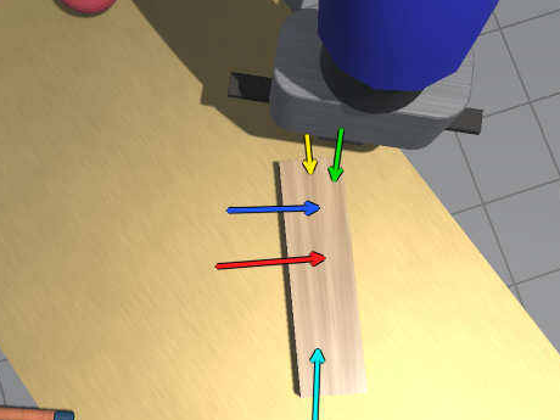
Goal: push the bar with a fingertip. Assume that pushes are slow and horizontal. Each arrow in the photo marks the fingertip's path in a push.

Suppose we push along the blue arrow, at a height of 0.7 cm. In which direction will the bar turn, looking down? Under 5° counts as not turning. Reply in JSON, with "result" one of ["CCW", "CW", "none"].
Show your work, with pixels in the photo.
The push goes from [229, 210] to [316, 207].
In the photo, it goes mostly right.
The center of mass is at [321, 274].
The push's line passes above the center of mass.
Pushing right, above the center of mass, turns it clockwise.
Answer: {"result": "CW"}
